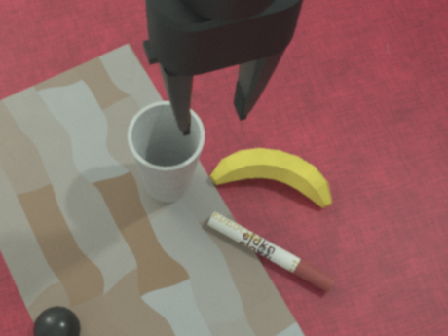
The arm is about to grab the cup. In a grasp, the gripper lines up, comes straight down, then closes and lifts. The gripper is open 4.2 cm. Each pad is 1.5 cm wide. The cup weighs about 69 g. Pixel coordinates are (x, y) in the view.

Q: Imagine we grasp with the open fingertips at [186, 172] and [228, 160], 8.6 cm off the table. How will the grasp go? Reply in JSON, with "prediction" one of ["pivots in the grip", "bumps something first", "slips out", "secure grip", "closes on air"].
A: {"prediction": "bumps something first"}
